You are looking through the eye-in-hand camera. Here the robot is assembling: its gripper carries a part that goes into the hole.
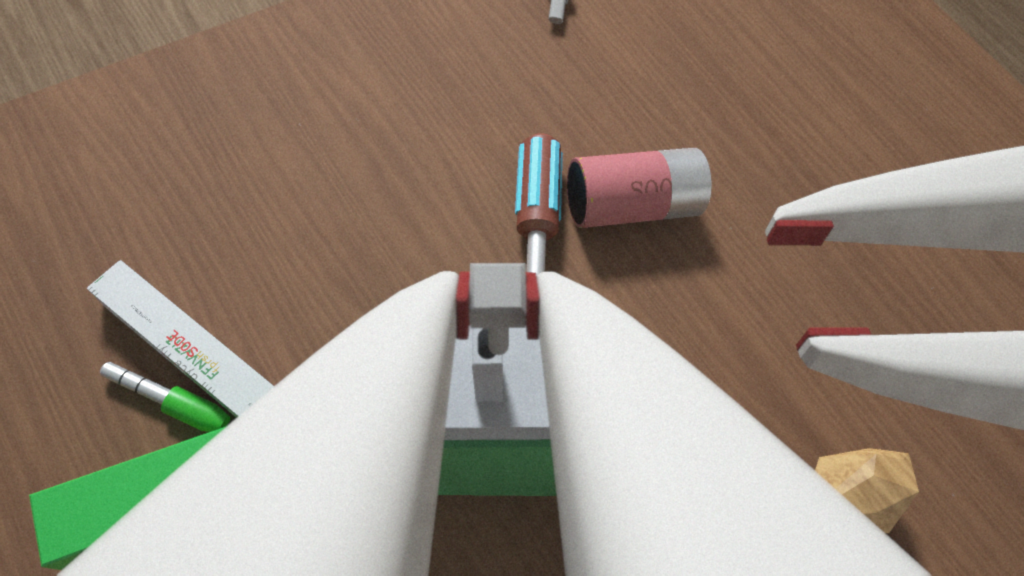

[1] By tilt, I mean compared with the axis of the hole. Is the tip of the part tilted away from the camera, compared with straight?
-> No
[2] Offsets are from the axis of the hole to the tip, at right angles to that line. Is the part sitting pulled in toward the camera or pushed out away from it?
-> Pulled in toward the camera, 2.2 mm.
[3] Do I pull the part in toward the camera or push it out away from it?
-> Push it out away from the camera, 2.2 mm.
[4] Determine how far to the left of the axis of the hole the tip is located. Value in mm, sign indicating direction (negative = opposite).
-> -2.7
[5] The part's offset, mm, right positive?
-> 2.7 mm
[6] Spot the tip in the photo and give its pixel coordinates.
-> [498, 339]
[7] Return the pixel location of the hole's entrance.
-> [487, 343]
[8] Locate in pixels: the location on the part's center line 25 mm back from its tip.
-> [497, 292]
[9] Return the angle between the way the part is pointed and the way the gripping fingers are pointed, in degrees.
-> 46.7°
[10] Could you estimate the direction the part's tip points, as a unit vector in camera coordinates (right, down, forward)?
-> [-0.01, 0.44, 0.90]
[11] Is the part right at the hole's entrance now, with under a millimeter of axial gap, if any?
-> no
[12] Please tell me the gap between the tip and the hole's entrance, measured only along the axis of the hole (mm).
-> 8.5 mm
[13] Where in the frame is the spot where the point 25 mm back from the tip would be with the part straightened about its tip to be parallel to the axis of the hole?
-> [498, 296]
